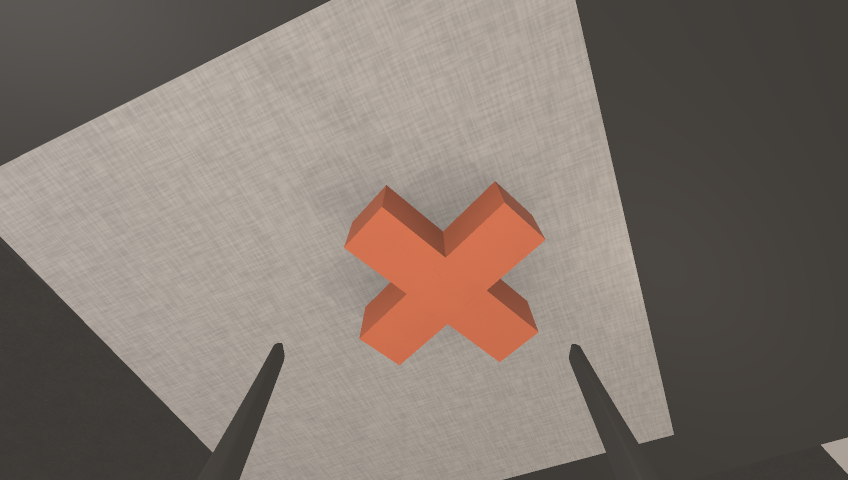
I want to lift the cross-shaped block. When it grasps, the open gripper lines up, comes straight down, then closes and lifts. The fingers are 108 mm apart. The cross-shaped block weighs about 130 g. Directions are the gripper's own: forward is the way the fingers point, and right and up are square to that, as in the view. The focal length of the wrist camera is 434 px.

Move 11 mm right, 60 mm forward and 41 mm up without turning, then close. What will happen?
A finger catches its edge, and pushes it aside.
